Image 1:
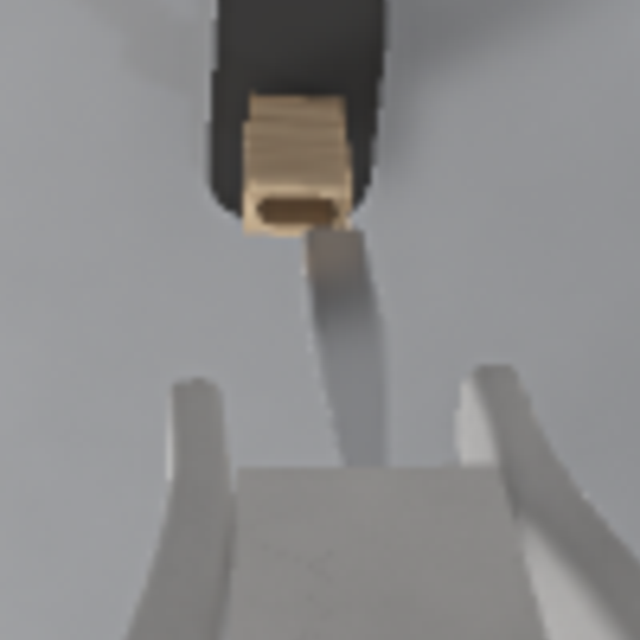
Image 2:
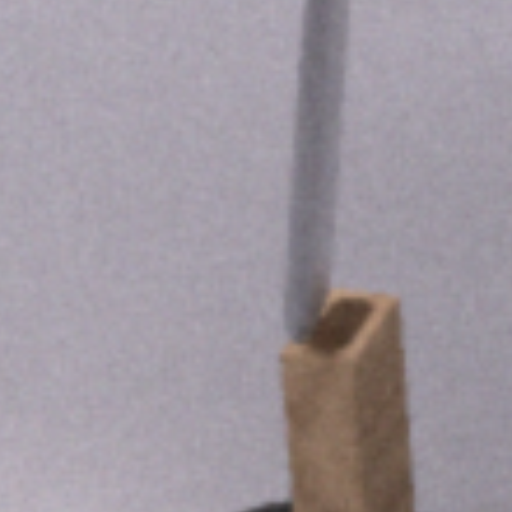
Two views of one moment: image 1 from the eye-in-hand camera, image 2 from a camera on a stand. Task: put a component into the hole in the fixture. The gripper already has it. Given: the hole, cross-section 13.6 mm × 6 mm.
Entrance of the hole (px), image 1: (297, 211)
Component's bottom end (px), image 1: (332, 231)
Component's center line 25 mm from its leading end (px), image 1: (341, 289)
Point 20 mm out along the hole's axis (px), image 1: (299, 270)
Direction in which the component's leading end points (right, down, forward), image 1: [0.08, -0.24, 0.97]
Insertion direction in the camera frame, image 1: [0.09, -0.36, 0.93]
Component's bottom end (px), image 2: (304, 330)
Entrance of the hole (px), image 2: (340, 323)
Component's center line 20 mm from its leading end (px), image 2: (314, 192)
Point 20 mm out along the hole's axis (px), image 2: (329, 183)
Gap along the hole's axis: 2.1 mm
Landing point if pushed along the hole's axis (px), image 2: (306, 345)
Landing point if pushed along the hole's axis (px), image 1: (332, 225)

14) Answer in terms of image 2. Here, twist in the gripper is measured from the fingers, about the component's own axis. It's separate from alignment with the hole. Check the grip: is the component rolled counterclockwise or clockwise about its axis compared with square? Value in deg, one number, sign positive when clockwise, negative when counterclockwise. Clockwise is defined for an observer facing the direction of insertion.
+1

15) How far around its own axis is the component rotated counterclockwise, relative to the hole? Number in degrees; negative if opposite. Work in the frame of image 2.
+4

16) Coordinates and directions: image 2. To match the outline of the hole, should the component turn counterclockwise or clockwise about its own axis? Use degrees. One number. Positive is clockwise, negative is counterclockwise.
+4

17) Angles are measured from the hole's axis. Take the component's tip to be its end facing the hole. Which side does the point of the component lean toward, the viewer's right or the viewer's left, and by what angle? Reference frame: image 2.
The viewer's left, 7°

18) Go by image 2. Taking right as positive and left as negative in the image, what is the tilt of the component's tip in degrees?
-7°

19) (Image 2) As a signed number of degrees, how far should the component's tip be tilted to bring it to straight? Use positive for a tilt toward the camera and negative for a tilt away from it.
+3°

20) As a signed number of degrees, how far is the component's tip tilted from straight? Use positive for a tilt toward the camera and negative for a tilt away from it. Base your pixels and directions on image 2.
-3°

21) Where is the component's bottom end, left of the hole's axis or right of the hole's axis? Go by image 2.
Left

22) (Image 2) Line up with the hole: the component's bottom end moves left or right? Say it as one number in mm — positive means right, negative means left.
+4.5

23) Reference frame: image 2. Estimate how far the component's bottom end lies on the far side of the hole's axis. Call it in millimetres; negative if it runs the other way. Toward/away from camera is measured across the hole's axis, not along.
-4.6

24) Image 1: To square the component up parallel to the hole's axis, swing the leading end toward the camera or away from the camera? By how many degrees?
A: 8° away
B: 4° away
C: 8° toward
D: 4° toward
C
